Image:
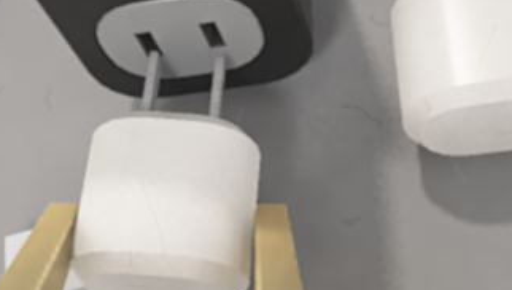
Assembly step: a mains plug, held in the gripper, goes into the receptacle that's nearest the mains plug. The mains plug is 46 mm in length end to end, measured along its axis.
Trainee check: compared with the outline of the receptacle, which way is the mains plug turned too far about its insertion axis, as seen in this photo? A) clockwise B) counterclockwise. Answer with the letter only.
A
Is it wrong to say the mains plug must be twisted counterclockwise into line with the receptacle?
No
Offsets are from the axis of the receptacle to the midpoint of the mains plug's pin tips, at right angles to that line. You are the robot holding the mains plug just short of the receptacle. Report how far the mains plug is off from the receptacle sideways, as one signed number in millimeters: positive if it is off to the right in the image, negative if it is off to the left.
+1.7 mm
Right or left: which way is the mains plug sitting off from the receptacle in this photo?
right
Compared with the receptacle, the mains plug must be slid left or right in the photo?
Left
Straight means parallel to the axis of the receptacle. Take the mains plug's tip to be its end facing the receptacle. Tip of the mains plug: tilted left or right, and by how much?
Right by 4°
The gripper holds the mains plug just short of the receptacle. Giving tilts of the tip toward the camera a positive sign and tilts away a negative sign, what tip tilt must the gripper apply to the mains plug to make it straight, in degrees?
-4°
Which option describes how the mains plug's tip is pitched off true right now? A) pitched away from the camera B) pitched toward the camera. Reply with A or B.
B
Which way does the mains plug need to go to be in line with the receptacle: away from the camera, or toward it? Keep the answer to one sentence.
It needs to go toward the camera.
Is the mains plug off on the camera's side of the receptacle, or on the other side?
the other side
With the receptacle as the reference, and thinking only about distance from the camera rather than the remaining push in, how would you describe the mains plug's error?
Further from the camera than the target
